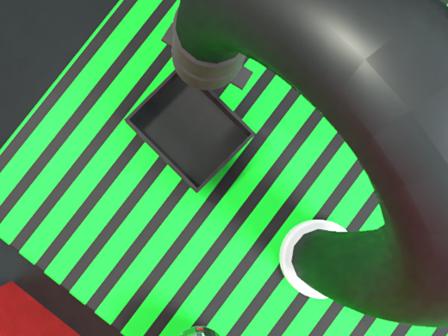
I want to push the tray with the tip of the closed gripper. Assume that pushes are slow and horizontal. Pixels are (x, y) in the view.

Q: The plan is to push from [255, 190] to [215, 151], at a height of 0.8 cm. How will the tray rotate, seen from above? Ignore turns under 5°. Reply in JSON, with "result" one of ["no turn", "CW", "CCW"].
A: {"result": "no turn"}
